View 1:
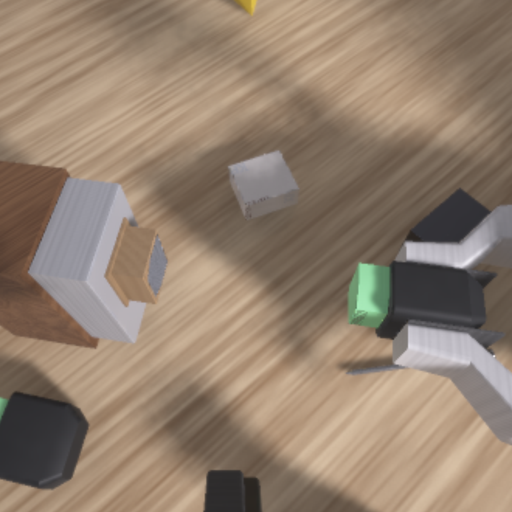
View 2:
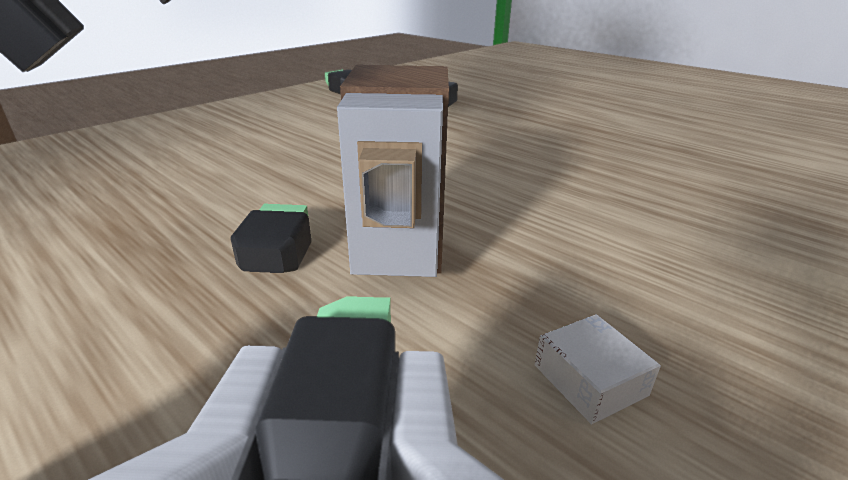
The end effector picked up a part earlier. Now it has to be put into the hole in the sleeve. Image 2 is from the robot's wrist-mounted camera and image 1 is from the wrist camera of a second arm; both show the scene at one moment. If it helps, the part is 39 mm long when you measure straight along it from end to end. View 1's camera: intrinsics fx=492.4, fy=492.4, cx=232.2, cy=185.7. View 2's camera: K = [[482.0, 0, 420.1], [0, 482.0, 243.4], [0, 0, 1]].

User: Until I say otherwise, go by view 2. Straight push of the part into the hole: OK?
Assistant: Yes. It's lined up and straight, so guide it straight in.
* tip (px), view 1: (352, 295)
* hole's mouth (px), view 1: (157, 268)
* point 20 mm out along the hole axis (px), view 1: (212, 276)
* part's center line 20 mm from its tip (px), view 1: (413, 304)
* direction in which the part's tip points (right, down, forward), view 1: [-0.99, -0.11, 0.13]
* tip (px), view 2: (357, 335)
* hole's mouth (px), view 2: (387, 195)
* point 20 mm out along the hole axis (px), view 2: (381, 225)
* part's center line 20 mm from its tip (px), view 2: (340, 413)
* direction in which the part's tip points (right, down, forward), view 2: [0.03, -0.52, 0.85]
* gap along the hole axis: 68 mm
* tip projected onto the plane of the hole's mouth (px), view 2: (387, 195)
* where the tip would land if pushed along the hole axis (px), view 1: (157, 268)
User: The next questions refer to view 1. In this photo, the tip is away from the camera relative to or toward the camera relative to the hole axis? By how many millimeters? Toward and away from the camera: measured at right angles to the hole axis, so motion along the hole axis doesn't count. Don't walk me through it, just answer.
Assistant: 0 mm
